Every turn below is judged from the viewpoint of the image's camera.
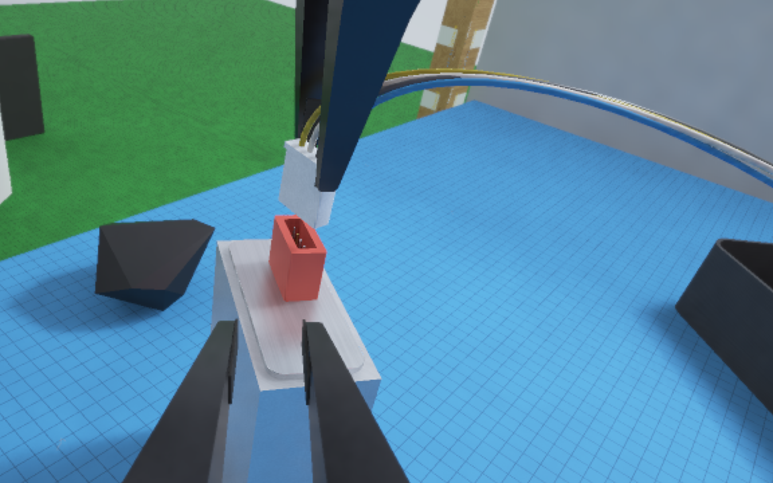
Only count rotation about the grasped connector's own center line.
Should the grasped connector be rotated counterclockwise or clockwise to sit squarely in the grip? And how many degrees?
clockwise, 25°
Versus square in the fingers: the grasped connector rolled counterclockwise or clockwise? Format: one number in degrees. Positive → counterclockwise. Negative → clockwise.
25
